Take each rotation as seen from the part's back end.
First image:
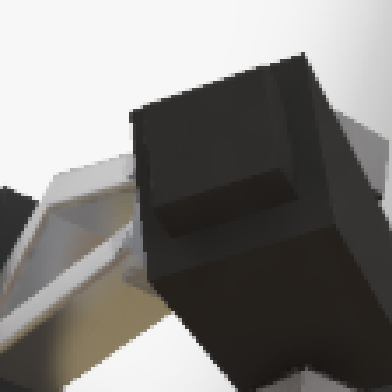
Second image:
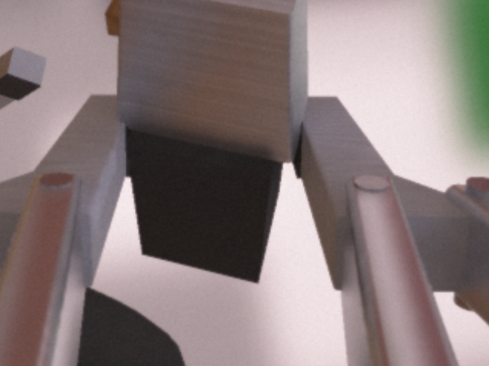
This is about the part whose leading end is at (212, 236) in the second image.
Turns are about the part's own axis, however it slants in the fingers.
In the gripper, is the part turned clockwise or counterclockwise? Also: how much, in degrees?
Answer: 14° clockwise
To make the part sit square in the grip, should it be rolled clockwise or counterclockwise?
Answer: Counterclockwise
